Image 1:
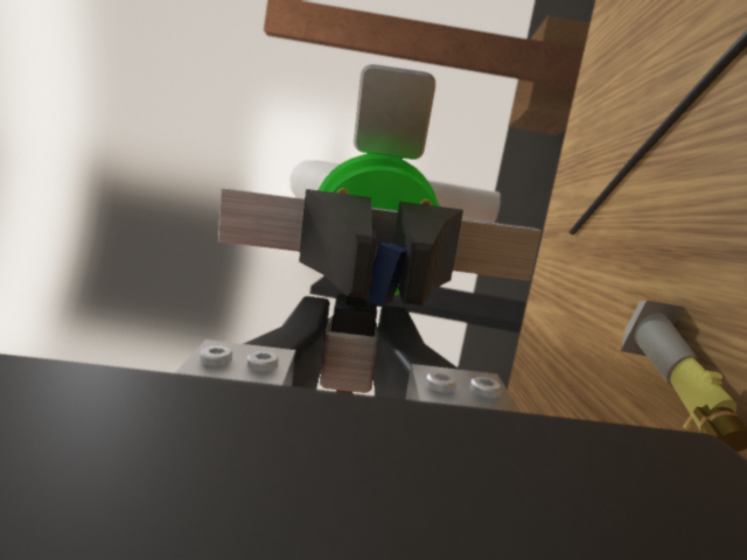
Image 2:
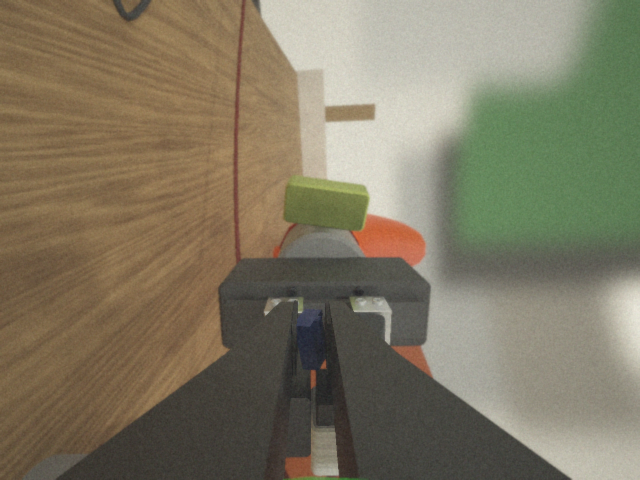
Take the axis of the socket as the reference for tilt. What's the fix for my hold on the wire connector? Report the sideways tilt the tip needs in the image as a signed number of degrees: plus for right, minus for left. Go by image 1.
10.2°
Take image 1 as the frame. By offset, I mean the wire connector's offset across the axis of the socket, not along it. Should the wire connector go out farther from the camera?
Yes
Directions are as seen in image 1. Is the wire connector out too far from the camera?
No
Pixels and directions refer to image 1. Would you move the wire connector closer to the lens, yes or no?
No
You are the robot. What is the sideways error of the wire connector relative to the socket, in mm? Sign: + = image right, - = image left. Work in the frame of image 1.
+6 mm
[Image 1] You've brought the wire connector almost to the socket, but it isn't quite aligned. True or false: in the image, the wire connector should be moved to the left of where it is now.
True
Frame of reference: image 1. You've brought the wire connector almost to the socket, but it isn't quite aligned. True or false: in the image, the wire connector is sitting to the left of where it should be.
False
